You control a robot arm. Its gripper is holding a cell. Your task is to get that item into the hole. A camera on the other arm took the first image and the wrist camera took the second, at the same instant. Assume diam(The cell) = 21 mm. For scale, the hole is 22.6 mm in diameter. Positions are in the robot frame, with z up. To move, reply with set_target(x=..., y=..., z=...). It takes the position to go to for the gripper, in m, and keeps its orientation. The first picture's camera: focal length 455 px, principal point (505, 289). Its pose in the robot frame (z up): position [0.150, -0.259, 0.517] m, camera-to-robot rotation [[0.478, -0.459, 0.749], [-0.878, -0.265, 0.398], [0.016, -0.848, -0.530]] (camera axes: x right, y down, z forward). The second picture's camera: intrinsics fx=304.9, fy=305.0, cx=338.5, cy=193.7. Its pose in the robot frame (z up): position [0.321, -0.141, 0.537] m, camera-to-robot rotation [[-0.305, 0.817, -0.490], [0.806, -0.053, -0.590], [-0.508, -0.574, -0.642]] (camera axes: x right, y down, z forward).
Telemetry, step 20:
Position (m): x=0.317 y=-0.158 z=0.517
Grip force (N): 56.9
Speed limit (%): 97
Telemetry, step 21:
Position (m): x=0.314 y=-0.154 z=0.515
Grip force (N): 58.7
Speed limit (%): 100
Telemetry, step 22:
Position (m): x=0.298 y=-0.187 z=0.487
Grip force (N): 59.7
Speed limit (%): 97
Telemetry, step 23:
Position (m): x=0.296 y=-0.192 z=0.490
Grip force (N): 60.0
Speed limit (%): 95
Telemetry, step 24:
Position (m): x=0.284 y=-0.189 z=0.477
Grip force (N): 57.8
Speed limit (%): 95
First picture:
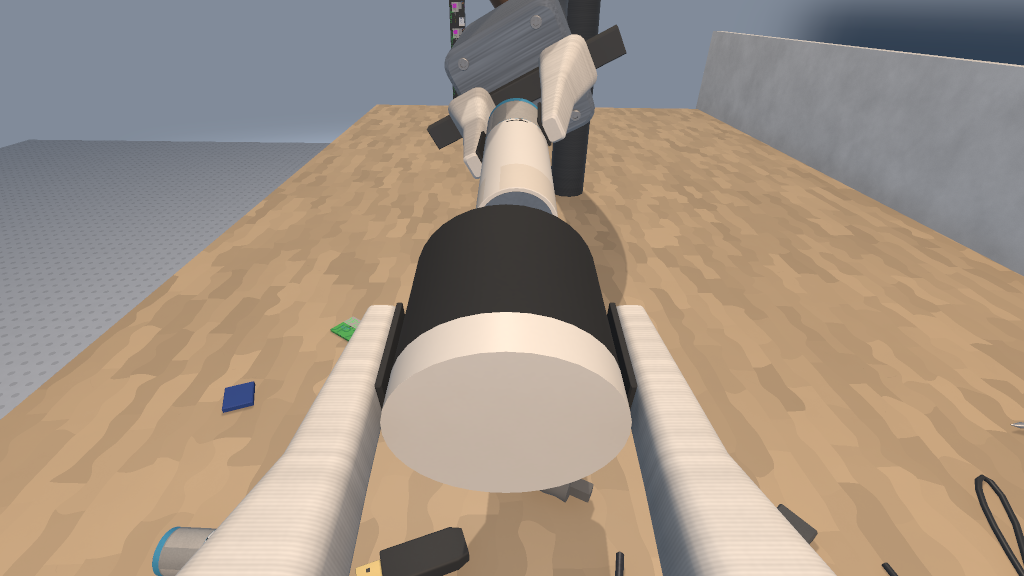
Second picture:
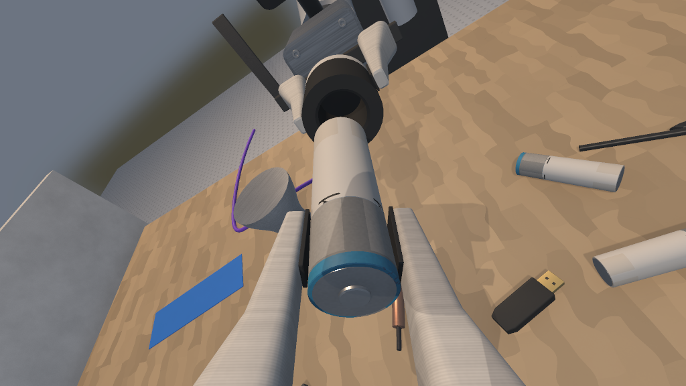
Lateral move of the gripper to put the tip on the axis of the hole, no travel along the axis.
set_target(x=0.283, y=-0.187, z=0.477)
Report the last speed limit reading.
95%
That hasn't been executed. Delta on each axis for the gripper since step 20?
x=-0.033 y=-0.031 z=-0.040
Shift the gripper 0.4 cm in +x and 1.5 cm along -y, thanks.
set_target(x=0.288, y=-0.204, z=0.477)
